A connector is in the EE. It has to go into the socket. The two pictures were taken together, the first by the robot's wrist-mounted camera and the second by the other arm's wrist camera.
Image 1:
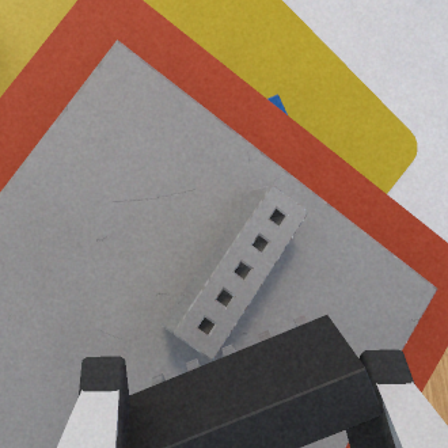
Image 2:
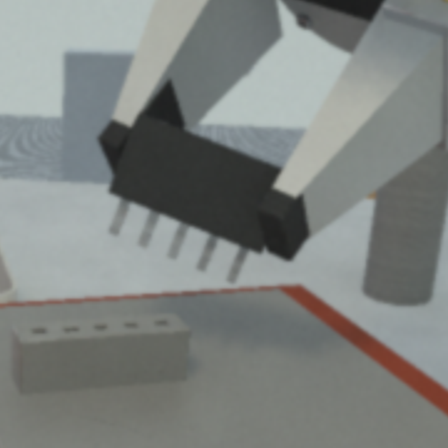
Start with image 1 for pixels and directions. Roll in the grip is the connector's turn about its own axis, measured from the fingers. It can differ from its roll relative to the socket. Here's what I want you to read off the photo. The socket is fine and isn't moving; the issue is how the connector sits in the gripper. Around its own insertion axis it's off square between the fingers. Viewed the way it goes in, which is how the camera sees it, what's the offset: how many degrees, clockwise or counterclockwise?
23 degrees counterclockwise
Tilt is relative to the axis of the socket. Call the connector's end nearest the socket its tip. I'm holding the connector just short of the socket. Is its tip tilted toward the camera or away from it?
Away from the camera.
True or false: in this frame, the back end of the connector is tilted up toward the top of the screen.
False
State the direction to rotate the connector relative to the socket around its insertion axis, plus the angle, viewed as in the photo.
counterclockwise, 29°
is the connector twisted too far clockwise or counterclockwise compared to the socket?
clockwise
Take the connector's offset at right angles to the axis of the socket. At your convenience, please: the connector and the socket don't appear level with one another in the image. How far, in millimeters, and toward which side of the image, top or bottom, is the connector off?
Toward the bottom, 17.9 mm
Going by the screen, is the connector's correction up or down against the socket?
The correction is up on the screen.
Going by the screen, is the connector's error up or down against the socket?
The error is down on the screen.
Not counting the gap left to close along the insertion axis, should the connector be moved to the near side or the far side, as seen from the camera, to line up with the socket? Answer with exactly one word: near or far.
far
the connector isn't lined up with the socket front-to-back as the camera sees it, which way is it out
forward, toward the camera
